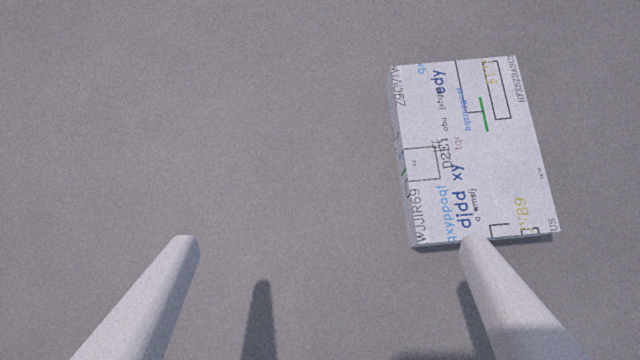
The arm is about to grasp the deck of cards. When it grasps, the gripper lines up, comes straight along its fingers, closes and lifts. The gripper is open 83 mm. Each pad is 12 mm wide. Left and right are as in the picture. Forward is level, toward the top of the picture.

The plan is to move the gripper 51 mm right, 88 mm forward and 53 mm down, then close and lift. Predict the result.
A finger hits the deck of cards on the way in.

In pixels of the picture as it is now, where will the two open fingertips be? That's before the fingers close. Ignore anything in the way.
(346, 84) and (509, 82)

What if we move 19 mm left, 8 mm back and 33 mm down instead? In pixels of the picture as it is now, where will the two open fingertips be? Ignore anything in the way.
(176, 273) and (384, 274)

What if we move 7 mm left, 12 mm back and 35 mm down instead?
(207, 285) and (415, 286)
